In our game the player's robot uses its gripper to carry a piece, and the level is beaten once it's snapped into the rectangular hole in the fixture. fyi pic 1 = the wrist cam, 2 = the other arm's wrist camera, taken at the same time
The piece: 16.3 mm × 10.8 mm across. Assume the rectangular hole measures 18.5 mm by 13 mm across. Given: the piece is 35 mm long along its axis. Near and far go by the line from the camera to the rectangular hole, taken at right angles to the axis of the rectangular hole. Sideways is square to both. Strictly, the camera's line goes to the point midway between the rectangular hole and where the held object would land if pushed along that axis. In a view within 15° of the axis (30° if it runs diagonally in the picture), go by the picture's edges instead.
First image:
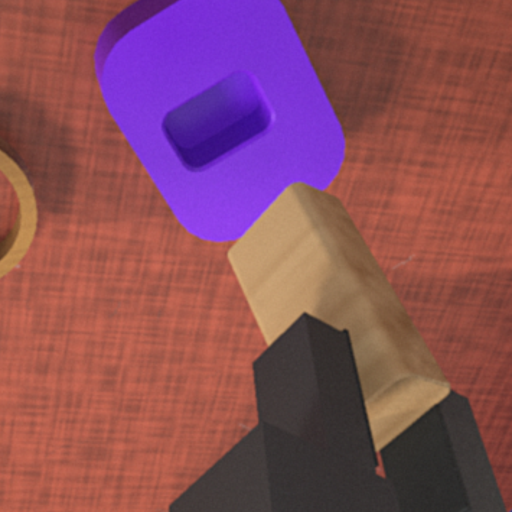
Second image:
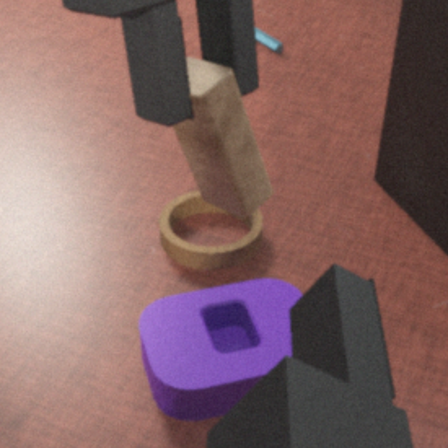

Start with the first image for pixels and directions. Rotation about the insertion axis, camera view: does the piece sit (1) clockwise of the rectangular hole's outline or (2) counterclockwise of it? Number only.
2
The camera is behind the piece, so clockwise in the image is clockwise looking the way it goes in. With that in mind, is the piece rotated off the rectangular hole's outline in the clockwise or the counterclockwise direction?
It's rotated off in the counterclockwise direction.
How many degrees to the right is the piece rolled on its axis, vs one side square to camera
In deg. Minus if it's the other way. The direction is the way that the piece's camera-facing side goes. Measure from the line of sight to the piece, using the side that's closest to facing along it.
-29
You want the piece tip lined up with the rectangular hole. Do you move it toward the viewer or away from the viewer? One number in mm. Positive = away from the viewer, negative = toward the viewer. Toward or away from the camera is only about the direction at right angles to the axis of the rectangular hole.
0.9
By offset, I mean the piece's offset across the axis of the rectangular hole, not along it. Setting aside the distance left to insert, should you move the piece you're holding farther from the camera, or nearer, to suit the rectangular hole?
Farther
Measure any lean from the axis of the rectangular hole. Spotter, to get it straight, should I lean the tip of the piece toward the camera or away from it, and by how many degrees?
Away from the camera, 18°
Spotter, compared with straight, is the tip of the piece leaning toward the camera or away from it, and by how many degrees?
Toward the camera, 18°
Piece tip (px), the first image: (282, 227)
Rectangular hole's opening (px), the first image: (219, 122)
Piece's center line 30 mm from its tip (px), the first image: (367, 390)
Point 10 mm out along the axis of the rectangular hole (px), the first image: (231, 143)
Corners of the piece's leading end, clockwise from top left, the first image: (293, 176), (344, 199), (273, 273), (221, 255)
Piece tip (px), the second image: (237, 196)
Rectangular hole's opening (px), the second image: (230, 325)
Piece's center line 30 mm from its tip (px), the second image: (198, 93)
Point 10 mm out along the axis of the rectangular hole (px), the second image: (231, 299)
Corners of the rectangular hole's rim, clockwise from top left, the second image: (199, 307), (243, 299), (263, 344), (217, 353)
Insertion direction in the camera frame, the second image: [-0.01, 0.75, 0.66]
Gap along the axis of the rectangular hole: 44.0 mm
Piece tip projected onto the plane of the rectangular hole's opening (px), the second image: (234, 325)
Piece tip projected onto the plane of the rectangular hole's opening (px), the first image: (219, 117)
